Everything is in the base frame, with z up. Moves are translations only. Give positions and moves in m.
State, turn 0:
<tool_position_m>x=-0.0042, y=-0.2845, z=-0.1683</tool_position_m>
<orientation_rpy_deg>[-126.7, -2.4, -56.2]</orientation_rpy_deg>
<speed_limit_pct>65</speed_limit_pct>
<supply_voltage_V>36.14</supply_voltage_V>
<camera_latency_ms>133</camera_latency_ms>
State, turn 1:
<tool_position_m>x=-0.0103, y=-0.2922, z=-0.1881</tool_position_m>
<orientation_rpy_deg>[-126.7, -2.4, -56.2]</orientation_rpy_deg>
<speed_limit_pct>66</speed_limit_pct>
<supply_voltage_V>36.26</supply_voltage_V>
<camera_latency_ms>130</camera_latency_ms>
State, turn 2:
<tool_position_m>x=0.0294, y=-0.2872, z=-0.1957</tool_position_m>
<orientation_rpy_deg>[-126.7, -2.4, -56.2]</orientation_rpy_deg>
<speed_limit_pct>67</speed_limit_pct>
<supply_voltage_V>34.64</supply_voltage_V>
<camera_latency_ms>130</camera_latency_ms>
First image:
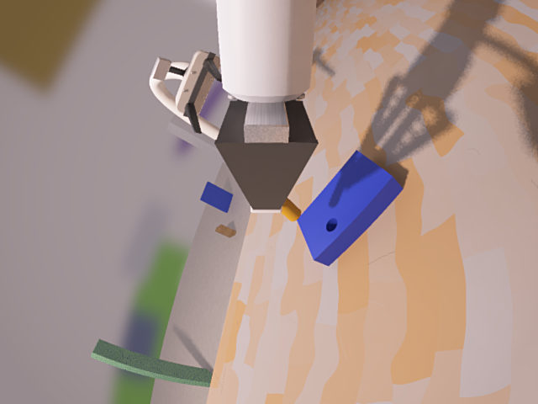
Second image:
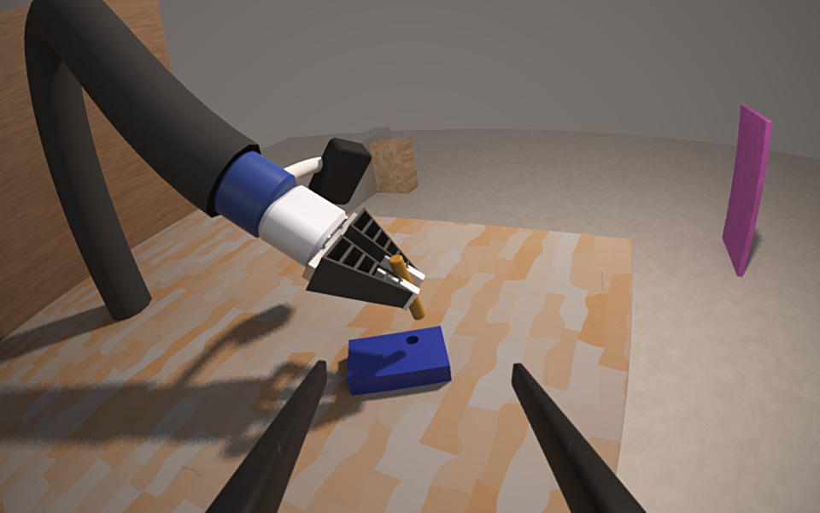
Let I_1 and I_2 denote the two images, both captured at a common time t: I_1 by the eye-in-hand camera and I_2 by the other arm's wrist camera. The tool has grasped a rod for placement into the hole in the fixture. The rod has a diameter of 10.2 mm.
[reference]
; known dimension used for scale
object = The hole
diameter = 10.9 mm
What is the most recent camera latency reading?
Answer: 130 ms
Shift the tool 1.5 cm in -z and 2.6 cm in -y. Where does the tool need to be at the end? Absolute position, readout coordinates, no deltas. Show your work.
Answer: Now at x=0.0294, y=-0.2872, z=-0.1957
Move by x=0.0000, y=-0.0260, z=-0.0150
x: 0.0294 + 0.0000 = 0.0294
y: -0.2872 - 0.0260 = -0.3132
z: -0.1957 - 0.0150 = -0.2107
So: x=0.0294, y=-0.3132, z=-0.2107
